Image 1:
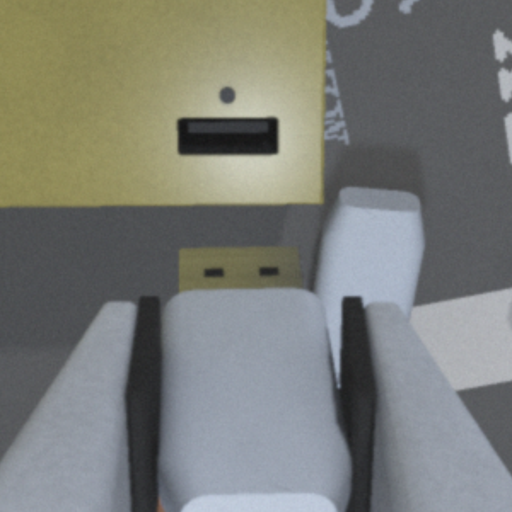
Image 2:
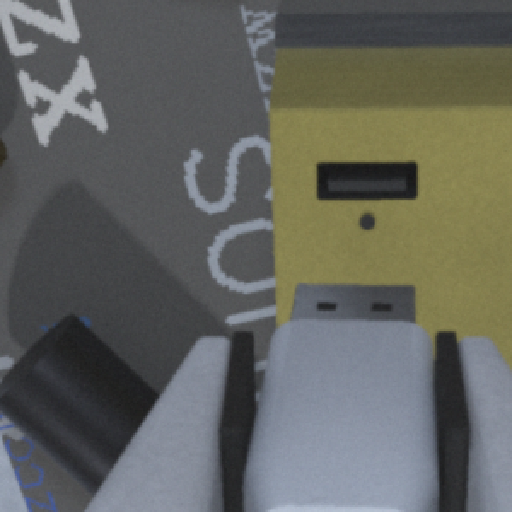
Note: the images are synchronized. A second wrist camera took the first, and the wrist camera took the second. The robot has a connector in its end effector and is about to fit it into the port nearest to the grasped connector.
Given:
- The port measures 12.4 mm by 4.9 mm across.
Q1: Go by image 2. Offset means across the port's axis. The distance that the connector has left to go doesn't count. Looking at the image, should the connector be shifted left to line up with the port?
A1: No
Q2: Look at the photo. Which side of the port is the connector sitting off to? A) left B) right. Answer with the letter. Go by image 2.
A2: A
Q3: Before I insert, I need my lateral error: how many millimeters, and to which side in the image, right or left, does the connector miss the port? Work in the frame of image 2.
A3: 1.6 mm, left
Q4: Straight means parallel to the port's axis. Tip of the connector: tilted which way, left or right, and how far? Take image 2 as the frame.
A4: 2° to the right
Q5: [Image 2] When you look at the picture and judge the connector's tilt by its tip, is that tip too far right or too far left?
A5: The tip is too far right.
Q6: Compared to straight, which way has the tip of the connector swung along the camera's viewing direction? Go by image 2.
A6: Away from the camera
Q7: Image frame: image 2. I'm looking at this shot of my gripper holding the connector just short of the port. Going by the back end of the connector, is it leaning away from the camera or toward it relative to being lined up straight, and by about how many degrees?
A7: Toward the camera, 2°
